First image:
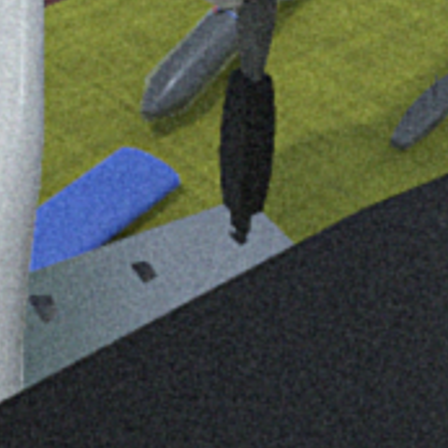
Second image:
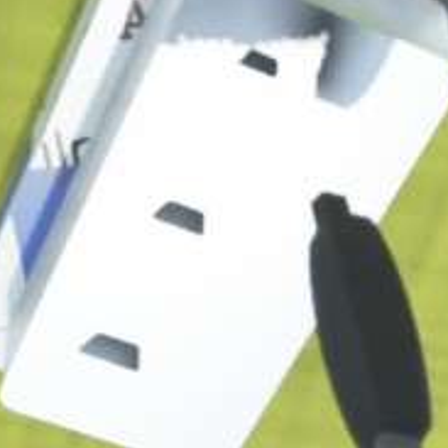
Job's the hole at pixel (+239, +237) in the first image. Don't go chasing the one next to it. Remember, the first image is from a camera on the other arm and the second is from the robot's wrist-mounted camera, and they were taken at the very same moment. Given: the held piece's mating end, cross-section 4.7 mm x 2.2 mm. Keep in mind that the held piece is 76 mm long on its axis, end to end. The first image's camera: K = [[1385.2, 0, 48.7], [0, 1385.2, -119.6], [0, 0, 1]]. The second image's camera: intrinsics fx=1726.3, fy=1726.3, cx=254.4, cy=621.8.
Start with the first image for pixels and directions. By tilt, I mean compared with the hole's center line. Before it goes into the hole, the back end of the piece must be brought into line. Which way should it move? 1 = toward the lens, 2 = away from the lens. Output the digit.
2

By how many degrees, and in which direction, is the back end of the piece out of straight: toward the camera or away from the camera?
6°, toward the camera

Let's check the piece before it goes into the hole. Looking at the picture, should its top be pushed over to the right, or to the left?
Left

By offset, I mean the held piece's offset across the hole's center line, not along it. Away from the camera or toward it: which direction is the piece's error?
Toward the camera.

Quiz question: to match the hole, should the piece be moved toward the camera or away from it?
Away from it

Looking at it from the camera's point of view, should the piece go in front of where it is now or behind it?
behind
